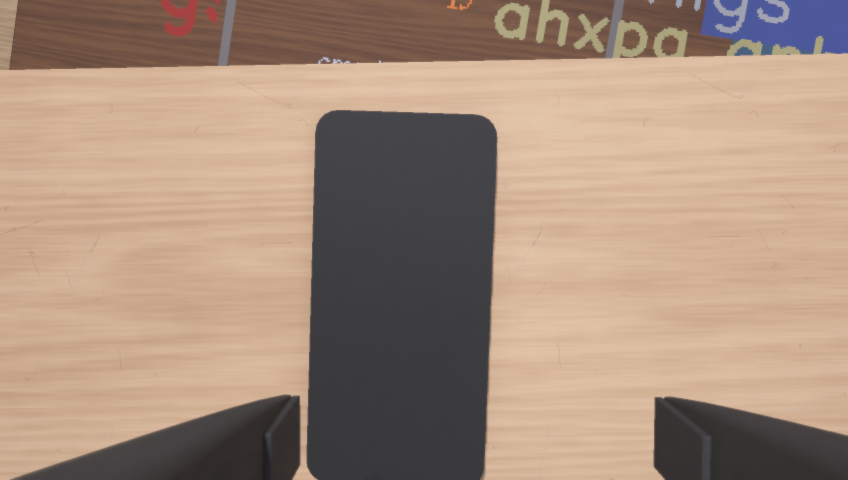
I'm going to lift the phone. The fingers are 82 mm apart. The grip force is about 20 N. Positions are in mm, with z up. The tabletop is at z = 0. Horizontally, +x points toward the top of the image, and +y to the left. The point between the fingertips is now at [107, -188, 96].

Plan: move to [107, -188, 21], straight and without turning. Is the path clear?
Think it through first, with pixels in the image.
Path of the gripper's tip: [476, 430] to [461, 354]
Height above the table: 96 mm to 21 mm
Nothing is in the way.
Answer: Yes.

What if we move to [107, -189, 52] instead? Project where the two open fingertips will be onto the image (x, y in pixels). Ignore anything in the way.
[335, 377] and [601, 378]

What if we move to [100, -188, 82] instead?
[313, 434] and [631, 436]

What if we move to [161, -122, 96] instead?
[14, 197] and [367, 197]

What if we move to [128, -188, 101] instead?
[294, 346] and [663, 348]

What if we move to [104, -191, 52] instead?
[342, 387] and [609, 388]
